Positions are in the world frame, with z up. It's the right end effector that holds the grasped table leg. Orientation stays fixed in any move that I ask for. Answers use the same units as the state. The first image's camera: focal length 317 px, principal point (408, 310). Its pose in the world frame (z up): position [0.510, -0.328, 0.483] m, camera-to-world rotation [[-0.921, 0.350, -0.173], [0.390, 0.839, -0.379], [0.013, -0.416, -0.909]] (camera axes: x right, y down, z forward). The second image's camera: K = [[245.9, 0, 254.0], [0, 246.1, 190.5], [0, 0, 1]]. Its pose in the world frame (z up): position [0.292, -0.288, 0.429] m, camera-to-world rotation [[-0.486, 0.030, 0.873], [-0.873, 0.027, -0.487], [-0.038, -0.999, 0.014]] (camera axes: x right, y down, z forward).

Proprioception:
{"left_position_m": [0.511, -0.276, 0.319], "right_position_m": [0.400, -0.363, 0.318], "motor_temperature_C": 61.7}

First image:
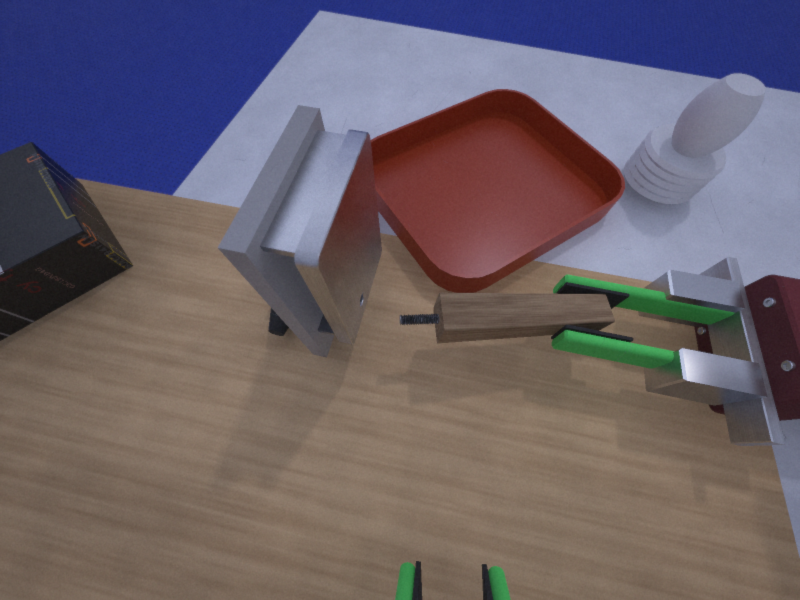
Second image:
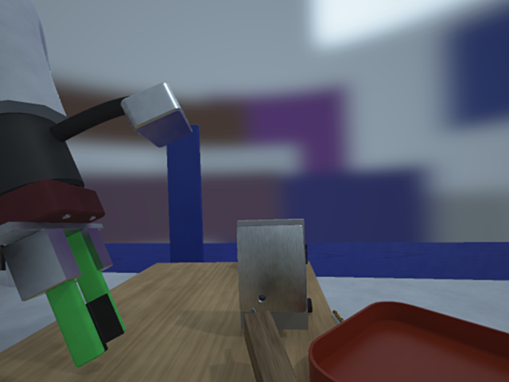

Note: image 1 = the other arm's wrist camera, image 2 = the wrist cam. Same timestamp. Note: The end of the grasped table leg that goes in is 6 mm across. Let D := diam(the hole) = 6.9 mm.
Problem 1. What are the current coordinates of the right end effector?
[0.400, -0.363, 0.318]
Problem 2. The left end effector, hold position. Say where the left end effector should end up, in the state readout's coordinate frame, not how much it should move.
[0.511, -0.276, 0.319]
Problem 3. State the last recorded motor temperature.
61.7 C
